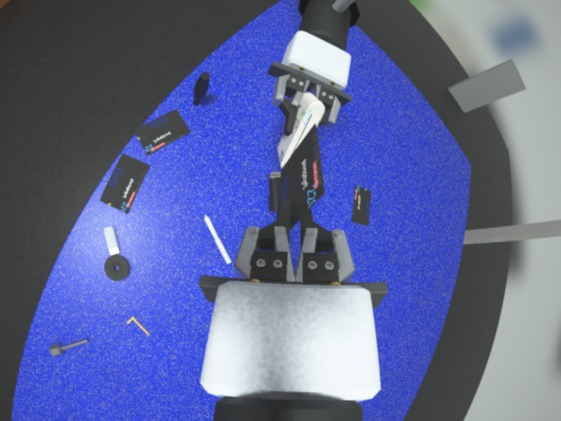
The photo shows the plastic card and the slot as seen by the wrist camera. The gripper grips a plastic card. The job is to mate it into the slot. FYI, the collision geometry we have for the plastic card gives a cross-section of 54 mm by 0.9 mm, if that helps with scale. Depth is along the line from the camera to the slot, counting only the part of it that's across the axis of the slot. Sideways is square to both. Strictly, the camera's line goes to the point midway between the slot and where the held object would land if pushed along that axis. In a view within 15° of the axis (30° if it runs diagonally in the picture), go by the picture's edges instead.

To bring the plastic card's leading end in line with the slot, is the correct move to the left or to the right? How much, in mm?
2.2 mm right
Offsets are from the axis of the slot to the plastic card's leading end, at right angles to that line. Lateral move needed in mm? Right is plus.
2.2 mm
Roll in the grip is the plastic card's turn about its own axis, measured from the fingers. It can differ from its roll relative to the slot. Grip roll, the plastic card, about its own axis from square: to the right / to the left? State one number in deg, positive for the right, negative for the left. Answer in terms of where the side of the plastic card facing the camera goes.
30
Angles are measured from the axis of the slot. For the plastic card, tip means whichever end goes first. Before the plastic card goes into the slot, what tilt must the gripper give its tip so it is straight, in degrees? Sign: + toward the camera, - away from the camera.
-3°
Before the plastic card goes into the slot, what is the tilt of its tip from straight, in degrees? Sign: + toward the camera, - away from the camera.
+3°
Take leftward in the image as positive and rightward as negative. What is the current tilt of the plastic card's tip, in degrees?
-10°
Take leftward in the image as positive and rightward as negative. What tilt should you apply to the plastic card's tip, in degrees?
10°
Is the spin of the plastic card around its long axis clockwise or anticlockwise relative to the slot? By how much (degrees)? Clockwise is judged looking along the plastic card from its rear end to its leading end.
6° clockwise
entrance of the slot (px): (298, 142)
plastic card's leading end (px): (297, 147)
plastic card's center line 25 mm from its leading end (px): (297, 163)
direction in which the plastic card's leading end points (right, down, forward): [0.05, -0.70, 0.71]
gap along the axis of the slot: 5.2 mm
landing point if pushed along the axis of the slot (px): (296, 145)
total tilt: 11°
